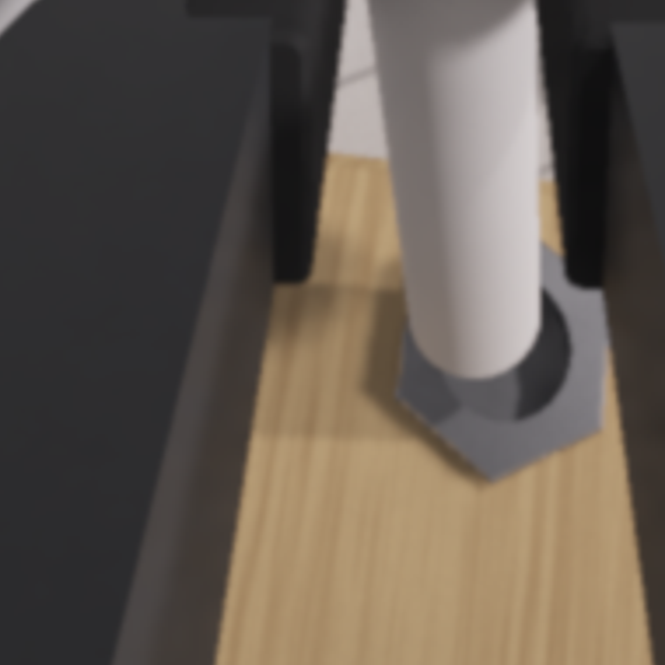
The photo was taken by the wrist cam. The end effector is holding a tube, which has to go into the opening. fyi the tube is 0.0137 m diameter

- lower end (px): (474, 309)
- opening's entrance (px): (504, 346)
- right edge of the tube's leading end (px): (539, 308)
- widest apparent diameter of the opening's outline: 149 px
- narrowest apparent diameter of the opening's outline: 132 px
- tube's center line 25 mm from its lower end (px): (464, 182)
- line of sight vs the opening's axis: 5°

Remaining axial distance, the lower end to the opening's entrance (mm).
Unclear from nearly end-on: about 0 to 13 mm. A side view would settle it.
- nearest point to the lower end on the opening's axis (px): (505, 336)
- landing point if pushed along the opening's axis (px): (474, 320)

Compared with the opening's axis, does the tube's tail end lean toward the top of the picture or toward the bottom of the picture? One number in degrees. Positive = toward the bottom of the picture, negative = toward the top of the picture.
-19

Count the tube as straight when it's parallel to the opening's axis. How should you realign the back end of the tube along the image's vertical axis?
Tilt it down

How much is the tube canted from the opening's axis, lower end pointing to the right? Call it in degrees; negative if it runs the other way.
+1

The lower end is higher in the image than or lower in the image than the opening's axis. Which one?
higher

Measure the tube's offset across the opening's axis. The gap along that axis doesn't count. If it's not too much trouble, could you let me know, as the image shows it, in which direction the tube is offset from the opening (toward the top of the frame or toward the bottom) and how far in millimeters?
Toward the top of the frame, 2.5 mm
